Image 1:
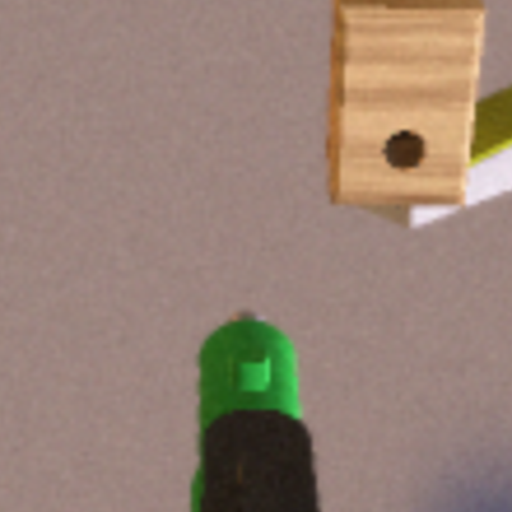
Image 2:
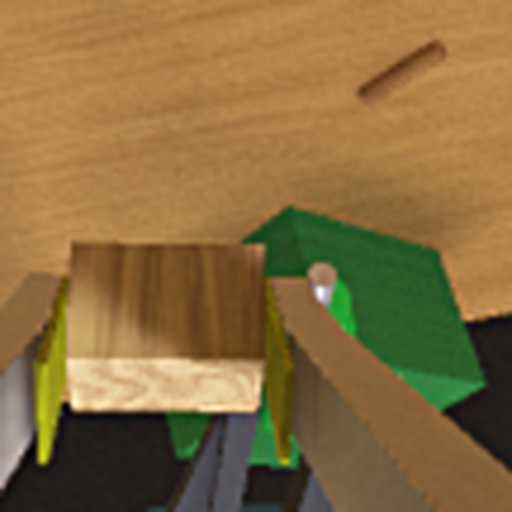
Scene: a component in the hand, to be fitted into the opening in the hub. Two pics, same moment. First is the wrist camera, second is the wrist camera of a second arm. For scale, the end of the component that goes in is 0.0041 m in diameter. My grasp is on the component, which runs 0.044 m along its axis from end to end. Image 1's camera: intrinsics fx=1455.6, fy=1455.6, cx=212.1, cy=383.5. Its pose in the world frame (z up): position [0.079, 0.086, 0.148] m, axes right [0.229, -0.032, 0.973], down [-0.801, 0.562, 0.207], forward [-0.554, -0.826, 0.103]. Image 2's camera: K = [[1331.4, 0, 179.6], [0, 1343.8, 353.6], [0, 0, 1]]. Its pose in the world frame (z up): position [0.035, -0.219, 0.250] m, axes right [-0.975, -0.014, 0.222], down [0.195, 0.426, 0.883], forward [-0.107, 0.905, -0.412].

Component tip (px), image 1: [245, 324]
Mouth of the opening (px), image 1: [403, 151]
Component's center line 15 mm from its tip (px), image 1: [248, 397]
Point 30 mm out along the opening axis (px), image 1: [426, 287]
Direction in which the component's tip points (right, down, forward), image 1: [0.00, -0.54, 0.84]
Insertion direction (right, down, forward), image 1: [0.04, -0.56, 0.83]
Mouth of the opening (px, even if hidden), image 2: [199, 358]
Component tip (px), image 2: [322, 275]
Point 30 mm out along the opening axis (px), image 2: [193, 442]
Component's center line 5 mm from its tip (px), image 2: [317, 292]
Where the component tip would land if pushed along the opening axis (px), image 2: [329, 244]
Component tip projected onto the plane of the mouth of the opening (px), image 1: [247, 285]
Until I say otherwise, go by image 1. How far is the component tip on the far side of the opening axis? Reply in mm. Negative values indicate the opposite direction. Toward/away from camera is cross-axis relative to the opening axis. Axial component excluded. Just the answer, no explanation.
16.1
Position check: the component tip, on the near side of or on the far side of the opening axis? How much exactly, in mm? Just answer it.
Far side, 16.1 mm
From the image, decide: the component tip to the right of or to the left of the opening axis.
Left
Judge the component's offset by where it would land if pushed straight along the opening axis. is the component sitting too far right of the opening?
no
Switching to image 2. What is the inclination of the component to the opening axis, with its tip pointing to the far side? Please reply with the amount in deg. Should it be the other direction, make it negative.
2
